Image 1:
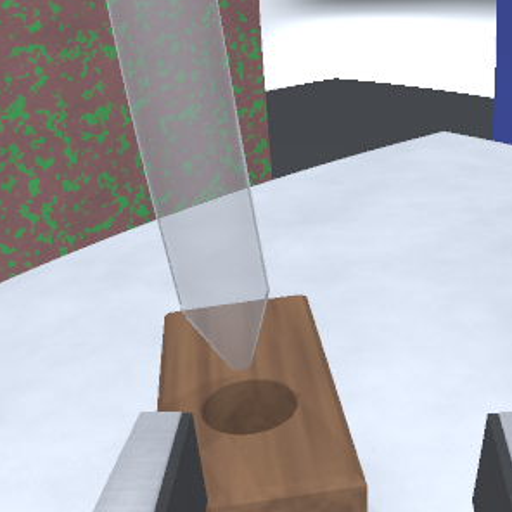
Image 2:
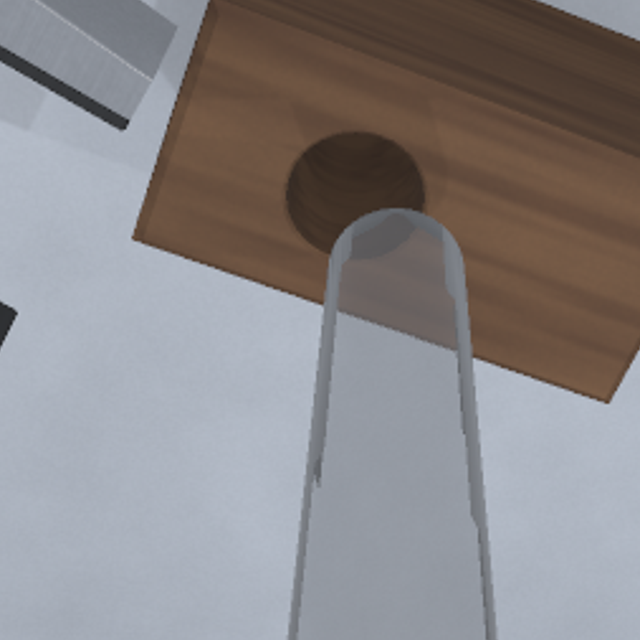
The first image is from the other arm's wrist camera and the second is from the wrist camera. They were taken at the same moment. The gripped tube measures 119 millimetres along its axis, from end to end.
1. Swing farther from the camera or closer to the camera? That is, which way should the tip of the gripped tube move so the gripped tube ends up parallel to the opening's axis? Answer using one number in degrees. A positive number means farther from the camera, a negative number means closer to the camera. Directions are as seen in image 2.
-5

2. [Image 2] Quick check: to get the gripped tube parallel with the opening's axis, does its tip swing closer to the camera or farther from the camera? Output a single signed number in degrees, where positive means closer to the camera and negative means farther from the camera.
5

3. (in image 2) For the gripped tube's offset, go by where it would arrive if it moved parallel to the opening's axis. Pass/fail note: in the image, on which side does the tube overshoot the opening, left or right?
Right

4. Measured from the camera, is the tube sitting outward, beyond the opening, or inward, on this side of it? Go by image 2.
Outward

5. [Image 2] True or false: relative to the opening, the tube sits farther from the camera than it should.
True
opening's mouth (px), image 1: [249, 403]
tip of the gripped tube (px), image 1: [240, 364]
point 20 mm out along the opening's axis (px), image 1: [236, 311]
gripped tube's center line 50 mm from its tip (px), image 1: [184, 112]
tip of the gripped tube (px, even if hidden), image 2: [396, 228]
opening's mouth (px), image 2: [355, 199]
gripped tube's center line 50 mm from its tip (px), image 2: [394, 406]
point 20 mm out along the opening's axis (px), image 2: [351, 269]
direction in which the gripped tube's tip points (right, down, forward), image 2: [0.02, -0.47, 0.88]
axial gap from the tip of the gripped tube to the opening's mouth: 5.5 mm
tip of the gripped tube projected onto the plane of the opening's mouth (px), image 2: [396, 210]
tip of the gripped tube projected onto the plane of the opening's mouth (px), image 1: [244, 388]

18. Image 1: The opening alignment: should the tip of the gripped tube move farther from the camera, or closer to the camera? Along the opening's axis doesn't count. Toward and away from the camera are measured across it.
closer

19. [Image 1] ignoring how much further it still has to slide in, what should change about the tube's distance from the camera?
make it closer
